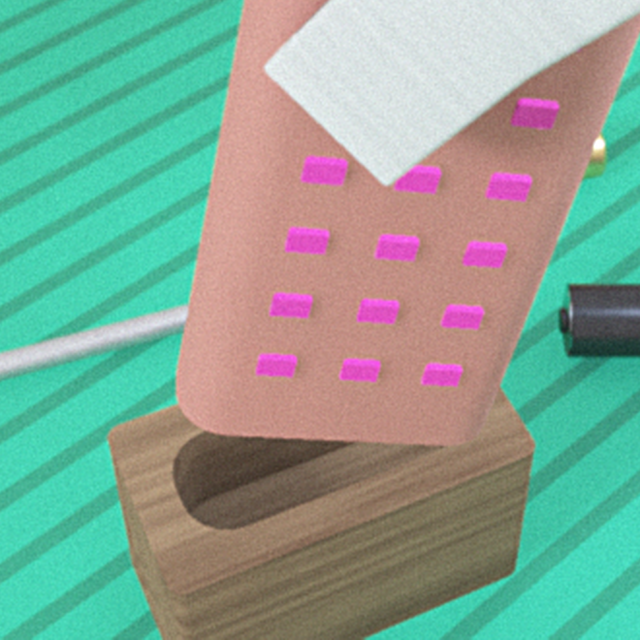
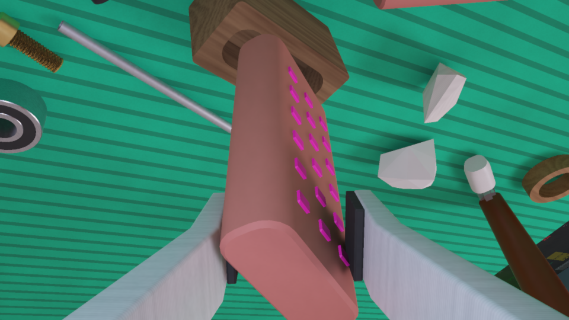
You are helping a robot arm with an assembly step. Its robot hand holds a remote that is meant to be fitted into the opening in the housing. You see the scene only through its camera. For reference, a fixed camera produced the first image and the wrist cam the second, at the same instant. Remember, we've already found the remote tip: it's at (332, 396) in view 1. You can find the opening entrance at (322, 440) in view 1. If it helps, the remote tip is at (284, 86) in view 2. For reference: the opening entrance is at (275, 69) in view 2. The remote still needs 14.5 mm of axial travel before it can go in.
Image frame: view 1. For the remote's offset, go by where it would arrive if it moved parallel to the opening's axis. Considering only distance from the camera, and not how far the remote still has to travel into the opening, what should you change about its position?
Move it farther from the camera

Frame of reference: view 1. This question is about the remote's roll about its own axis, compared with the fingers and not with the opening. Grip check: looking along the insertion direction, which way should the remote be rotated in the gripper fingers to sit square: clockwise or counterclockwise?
Clockwise

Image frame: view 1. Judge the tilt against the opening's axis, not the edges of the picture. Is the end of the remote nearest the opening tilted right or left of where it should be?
left

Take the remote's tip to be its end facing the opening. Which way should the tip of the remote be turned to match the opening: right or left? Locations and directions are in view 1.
Right

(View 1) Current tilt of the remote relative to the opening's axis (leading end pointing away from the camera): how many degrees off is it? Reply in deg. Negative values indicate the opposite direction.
-4

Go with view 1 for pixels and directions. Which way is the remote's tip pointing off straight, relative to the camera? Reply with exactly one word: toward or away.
toward

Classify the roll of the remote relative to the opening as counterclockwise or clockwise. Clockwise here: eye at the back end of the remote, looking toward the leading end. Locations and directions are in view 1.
clockwise

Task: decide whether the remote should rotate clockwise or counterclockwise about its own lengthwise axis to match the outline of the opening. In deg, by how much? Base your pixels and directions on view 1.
20° counterclockwise
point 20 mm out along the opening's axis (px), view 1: (320, 363)
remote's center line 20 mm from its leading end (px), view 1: (358, 306)
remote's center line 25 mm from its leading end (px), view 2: (286, 124)
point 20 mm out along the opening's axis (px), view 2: (283, 100)
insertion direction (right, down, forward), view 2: [-0.17, -0.73, 0.66]
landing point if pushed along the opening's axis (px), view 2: (277, 63)
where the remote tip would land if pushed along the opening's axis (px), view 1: (333, 451)

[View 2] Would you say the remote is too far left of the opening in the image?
No

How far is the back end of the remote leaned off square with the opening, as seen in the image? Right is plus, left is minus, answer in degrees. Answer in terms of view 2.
-6°
